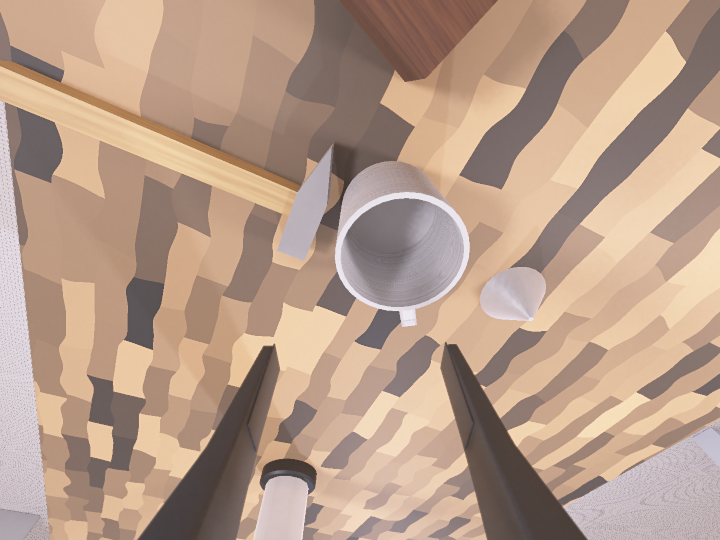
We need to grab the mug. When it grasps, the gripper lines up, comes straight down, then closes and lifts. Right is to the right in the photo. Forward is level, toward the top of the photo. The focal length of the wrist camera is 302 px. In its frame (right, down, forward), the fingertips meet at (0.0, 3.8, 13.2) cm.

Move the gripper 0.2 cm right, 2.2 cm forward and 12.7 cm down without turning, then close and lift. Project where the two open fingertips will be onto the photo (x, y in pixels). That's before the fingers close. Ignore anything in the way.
(314, 210) and (408, 209)

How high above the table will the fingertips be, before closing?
3.9 cm

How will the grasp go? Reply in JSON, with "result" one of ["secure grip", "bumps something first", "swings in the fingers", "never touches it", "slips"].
{"result": "secure grip"}

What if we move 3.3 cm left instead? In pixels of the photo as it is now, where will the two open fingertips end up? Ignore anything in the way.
(201, 356) and (366, 355)

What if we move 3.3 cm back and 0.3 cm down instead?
(288, 399) and (431, 398)

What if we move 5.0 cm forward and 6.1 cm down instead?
(291, 201) and (427, 200)

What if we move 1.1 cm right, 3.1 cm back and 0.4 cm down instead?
(310, 393) and (454, 392)
